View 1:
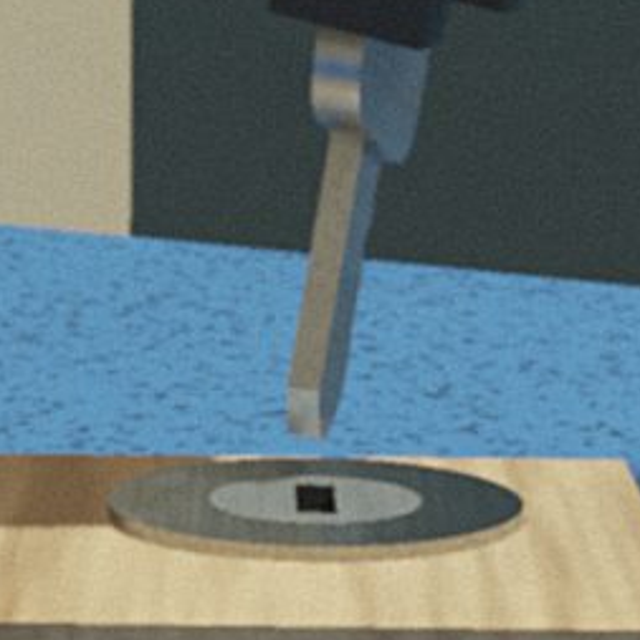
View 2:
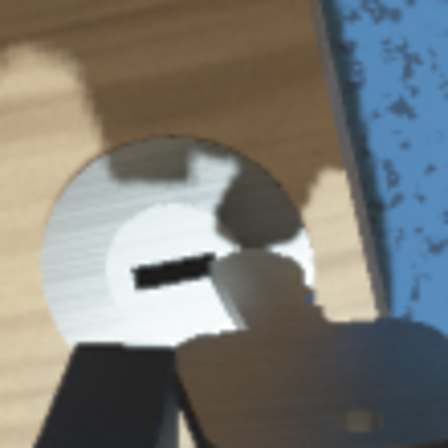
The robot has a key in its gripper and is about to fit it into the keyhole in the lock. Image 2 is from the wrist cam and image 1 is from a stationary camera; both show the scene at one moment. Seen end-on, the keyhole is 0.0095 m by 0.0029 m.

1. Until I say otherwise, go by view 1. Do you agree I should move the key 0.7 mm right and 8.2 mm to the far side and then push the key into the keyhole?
No. That move goes the wrong way. Swing the key's back end 9° left and 15° to the near side, pivoting on its tip. Roll it 13° counterclockwise, as seen from its back end. Shift the key 0.7 mm right and 8.2 mm to the near side. Then slide it straight in.
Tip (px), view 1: [307, 436]
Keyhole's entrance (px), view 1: [315, 499]
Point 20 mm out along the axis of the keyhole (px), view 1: [320, 218]
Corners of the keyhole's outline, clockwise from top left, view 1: [294, 484], [334, 485], [337, 514], [295, 513]
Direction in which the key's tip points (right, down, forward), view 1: [-0.17, 0.98, 0.00]
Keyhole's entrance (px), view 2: [175, 271]
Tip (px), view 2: [247, 259]
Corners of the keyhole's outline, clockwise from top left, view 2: [129, 267], [215, 250], [221, 276], [136, 292]
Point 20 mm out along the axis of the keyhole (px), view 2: [152, 327]
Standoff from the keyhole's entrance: 2.9 mm
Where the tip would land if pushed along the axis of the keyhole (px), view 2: [249, 252]
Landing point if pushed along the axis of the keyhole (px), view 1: [306, 474]
